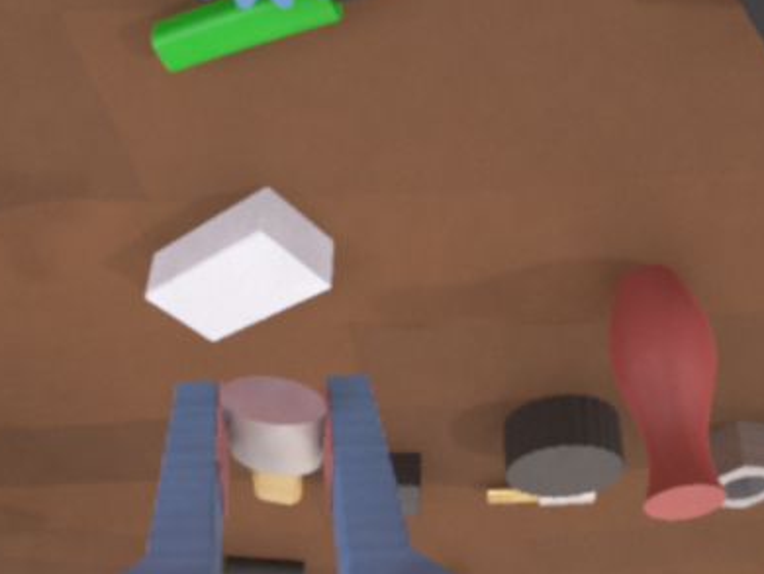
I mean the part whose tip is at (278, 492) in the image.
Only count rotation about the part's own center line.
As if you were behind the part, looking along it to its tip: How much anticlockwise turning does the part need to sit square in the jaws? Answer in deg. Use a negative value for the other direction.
13
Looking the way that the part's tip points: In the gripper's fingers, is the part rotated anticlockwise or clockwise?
Clockwise
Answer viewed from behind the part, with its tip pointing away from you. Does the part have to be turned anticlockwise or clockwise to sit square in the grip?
Anticlockwise
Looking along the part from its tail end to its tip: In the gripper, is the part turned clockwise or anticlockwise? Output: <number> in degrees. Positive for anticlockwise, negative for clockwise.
-13
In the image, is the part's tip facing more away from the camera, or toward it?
Away
